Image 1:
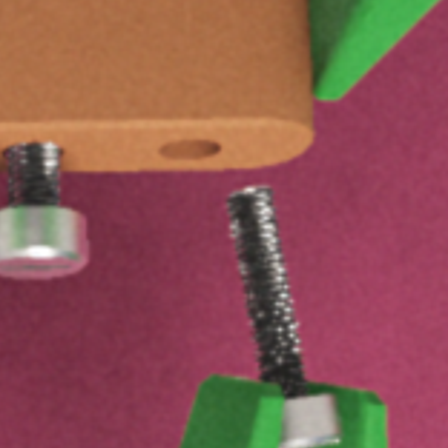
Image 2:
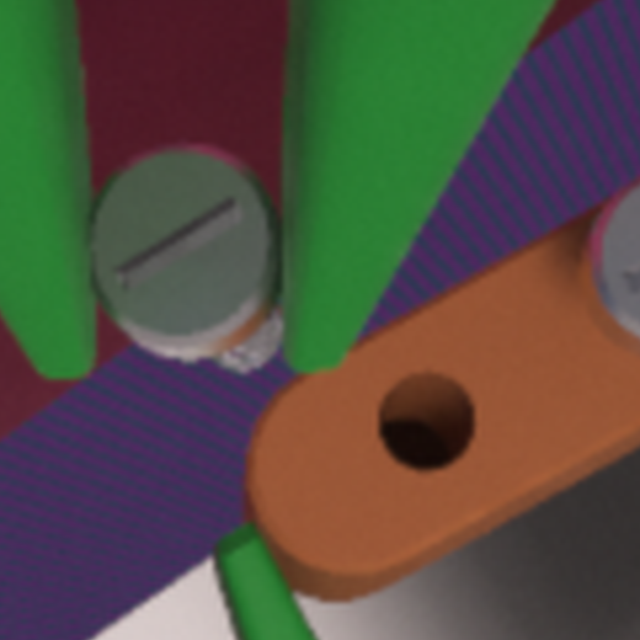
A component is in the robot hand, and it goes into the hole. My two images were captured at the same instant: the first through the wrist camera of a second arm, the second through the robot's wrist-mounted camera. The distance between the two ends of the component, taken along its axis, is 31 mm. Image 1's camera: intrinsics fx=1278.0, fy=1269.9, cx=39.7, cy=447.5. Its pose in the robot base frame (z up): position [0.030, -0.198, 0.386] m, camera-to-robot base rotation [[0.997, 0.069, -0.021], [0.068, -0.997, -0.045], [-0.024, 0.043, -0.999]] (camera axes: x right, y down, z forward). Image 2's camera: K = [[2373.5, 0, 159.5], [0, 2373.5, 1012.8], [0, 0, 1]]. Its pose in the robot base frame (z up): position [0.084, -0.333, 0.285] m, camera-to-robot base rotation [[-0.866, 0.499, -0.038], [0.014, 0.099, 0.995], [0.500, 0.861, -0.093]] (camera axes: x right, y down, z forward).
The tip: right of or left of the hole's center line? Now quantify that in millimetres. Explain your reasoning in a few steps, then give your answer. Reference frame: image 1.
Tip at (248, 193), hole at (189, 149)
Gap along the axis ≈ 1.4 mm
Pushed straight in, it lands at (248, 181)
Its miss has a component of 57.3 px right
Scale that way ≈ 8.83 px/mm
Offset = 57.3 / 8.83 = 6.5 mm
Answer: 6.5 mm right
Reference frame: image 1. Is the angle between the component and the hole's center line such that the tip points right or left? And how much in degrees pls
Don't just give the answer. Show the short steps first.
Tip at (248, 193)
30 mm back along its center line: (294, 439)
If it were straight, that would be at (257, 442)
The difference has a component of 37.2 px right
At about 8.7 px/mm, that's 37.2 / 8.7 = 4.3 mm
Its tail end leans asin(4.3 / 30) = 8° that way, so its tip points left
Answer: 8° left
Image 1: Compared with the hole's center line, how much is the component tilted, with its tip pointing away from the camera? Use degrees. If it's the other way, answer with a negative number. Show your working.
If it were straight, the component would be seen about 73° from end-on
It's seen about 76° from end-on
Its tail end leans 76 - 73 = 3° farther from the camera, so its tip points closer to the camera
Answer: -3
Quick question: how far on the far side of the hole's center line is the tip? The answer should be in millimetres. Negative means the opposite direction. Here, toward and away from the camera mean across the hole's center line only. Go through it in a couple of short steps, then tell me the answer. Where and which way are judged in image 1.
Tip at (248, 193), hole at (189, 149)
Gap along the axis ≈ 1.4 mm
Pushed straight in, it lands at (248, 181)
Its miss has a component of 35.5 px farther from the camera
Scale that way ≈ 2.76 px/mm
Offset = 35.5 / 2.76 = 12.9 mm
Answer: 12.9
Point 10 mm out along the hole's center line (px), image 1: (192, 238)
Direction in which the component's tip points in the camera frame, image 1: [-0.16, -0.98, 0.09]
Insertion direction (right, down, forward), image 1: [-0.02, -0.99, 0.10]
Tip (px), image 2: (243, 327)
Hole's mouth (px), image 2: (426, 421)
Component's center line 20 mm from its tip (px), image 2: (205, 277)
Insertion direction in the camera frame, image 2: [0.02, -0.07, 1.00]
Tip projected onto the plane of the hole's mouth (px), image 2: (242, 332)
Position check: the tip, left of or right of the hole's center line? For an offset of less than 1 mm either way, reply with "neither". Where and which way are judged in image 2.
Left
